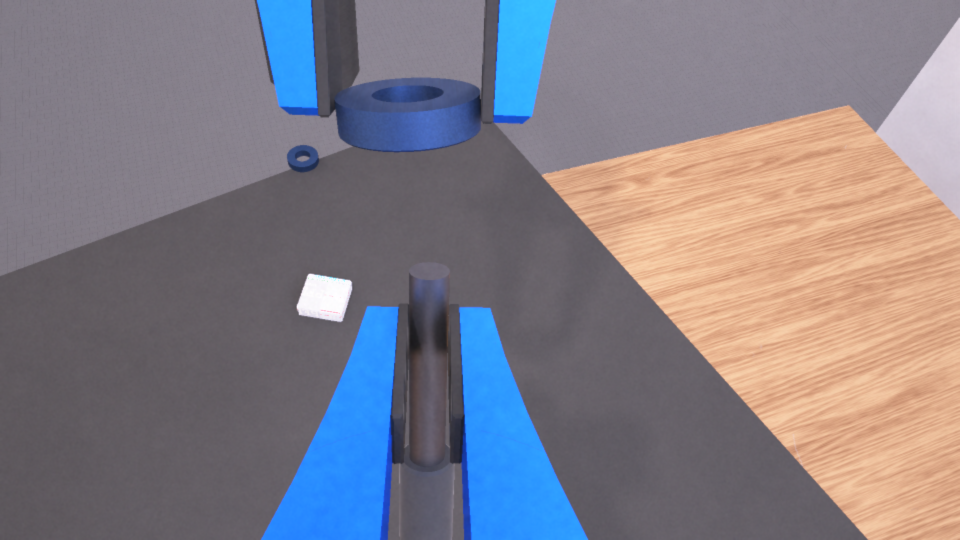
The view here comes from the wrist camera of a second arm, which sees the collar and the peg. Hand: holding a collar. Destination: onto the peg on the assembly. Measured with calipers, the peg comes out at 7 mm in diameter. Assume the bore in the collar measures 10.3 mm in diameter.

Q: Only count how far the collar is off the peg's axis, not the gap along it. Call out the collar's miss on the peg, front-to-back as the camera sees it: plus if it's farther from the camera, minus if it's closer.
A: -6.5 mm

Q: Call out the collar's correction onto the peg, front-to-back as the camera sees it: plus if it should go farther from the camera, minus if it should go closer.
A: +6.5 mm

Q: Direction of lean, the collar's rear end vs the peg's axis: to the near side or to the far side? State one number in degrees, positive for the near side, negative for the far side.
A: 1.5

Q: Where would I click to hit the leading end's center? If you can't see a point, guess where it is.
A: (410, 130)

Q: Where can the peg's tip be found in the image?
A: (429, 270)

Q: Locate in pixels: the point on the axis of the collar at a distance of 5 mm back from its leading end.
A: (408, 96)

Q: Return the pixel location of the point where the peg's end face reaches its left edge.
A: (409, 270)

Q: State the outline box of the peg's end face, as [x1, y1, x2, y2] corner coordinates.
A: [409, 262, 449, 279]

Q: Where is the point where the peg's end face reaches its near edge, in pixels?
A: (429, 280)

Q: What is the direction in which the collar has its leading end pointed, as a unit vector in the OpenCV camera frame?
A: [0.03, 0.88, 0.47]

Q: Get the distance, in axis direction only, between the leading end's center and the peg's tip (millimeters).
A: 25.9

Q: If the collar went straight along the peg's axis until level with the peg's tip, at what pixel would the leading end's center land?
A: (410, 288)
